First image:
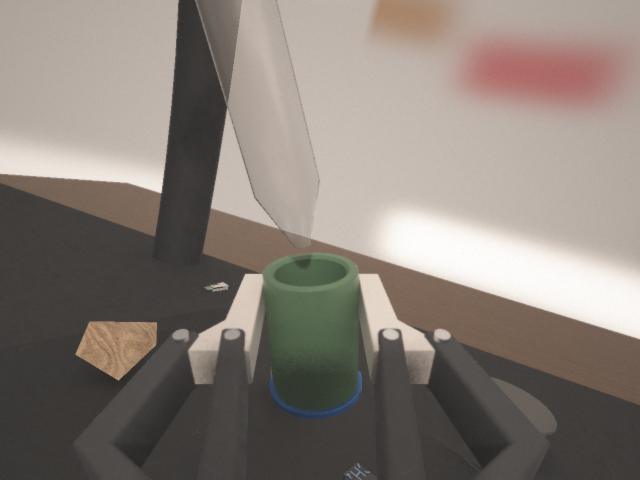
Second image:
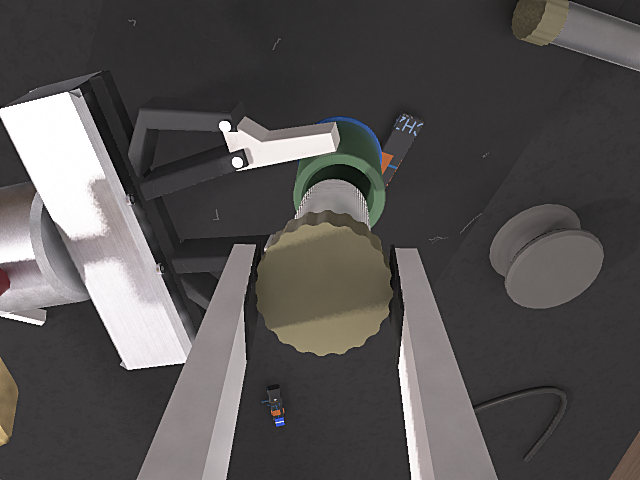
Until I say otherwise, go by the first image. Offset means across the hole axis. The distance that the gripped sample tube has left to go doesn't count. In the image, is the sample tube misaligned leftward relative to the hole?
Yes
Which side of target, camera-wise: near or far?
Near.
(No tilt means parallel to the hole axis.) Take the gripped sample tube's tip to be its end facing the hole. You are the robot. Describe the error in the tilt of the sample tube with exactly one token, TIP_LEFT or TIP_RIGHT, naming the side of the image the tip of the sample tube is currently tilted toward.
TIP_RIGHT
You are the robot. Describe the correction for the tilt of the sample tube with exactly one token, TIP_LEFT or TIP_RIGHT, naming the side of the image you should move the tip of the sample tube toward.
TIP_LEFT
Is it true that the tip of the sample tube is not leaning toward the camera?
No
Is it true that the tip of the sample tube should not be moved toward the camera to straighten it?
Yes
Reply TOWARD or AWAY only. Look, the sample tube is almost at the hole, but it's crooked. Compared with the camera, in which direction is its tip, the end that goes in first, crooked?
TOWARD
